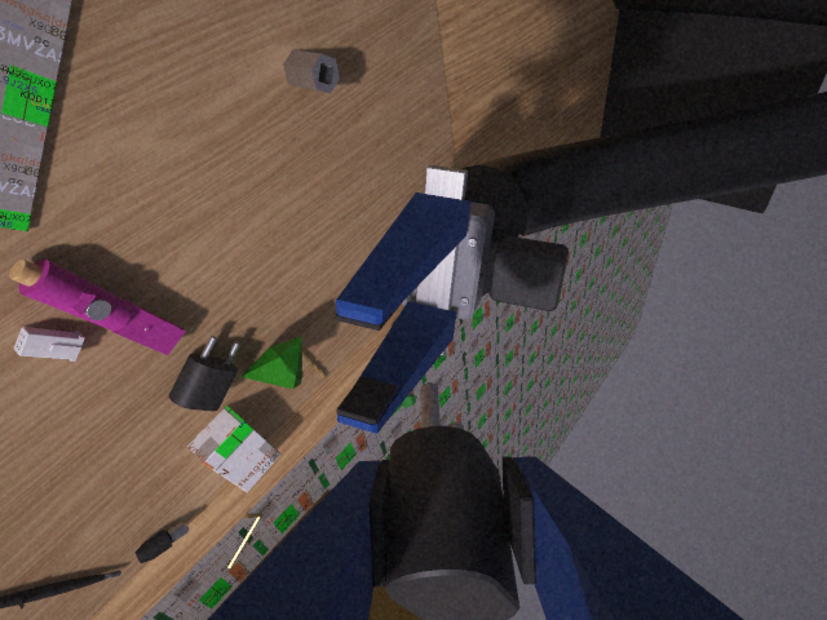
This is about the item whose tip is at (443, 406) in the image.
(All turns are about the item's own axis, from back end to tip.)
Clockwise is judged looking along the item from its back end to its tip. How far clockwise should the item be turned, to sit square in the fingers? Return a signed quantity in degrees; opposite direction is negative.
20.8

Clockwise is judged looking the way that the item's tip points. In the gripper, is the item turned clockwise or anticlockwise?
anticlockwise

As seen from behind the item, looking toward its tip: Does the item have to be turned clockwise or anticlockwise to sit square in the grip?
clockwise
